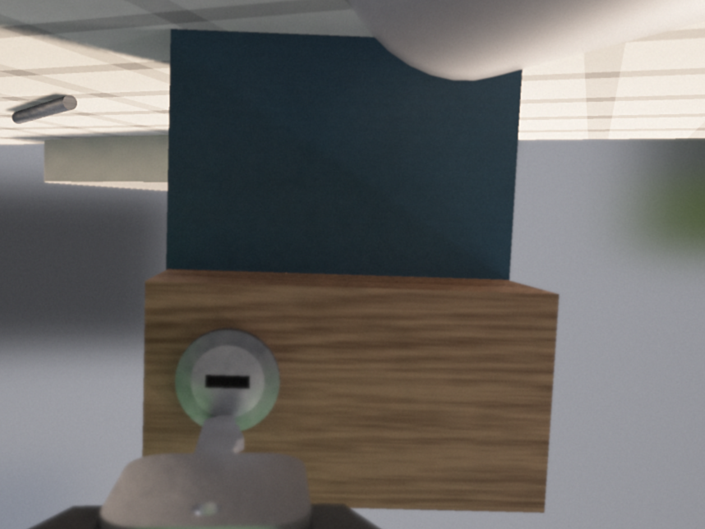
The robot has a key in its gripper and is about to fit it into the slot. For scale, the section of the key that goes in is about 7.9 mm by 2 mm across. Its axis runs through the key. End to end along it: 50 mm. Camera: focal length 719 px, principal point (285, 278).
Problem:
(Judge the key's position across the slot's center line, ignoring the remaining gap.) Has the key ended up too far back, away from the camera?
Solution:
Yes
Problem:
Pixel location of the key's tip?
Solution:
(227, 420)
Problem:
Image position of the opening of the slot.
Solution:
(227, 381)
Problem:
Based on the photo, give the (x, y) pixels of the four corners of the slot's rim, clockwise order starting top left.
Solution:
(205, 374), (250, 375), (249, 389), (205, 387)
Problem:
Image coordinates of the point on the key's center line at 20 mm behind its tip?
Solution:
(219, 455)
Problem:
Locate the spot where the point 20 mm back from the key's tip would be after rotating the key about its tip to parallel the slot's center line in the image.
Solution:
(219, 455)
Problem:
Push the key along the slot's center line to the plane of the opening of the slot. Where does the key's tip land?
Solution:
(227, 420)
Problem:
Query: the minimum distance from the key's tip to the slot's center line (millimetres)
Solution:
7.4
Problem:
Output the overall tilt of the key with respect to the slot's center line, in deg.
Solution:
0
